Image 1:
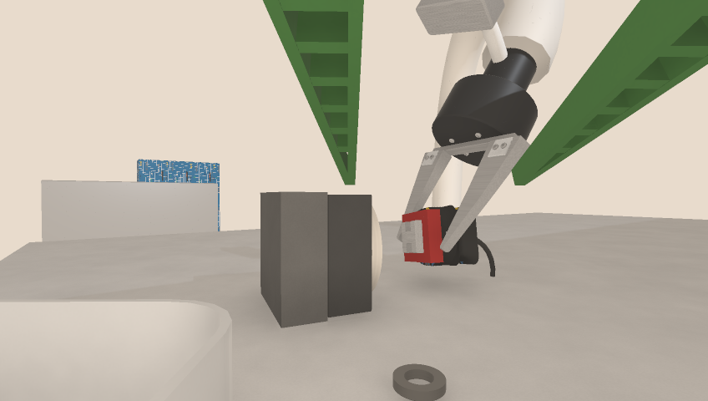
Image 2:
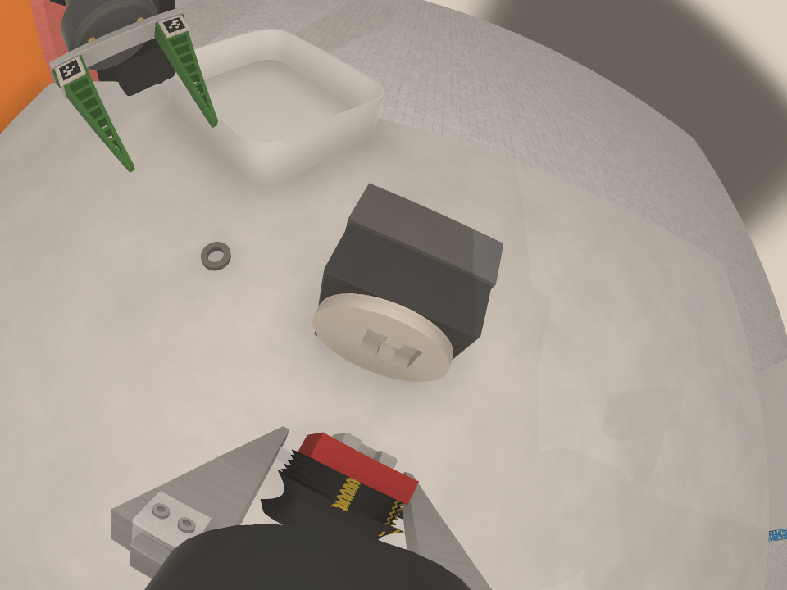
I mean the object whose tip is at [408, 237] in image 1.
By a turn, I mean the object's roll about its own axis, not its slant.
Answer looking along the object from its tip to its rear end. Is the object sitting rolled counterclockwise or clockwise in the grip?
counterclockwise
